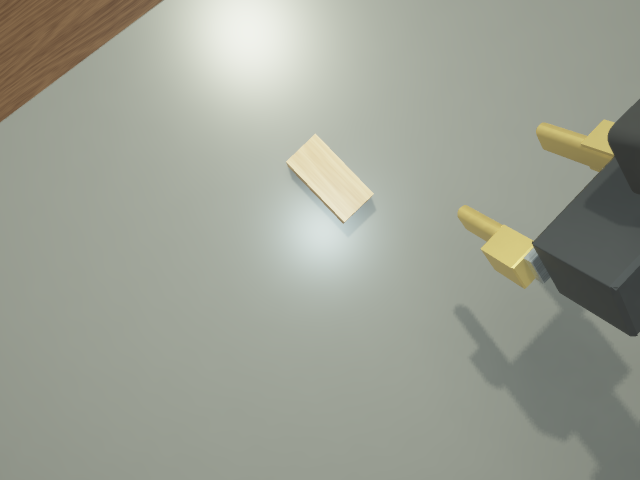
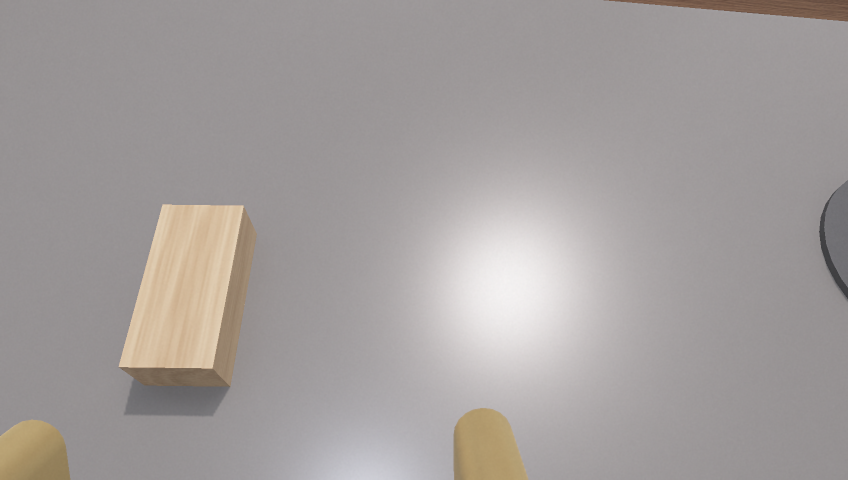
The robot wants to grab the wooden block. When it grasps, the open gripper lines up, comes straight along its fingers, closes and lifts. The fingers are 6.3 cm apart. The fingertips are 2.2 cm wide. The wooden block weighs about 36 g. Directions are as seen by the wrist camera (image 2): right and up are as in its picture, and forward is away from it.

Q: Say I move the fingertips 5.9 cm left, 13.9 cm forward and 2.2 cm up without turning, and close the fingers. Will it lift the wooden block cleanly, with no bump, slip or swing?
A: Yes.

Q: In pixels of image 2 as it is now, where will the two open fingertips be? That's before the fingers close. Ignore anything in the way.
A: [129, 283] and [287, 279]

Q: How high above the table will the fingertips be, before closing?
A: 2.3 cm
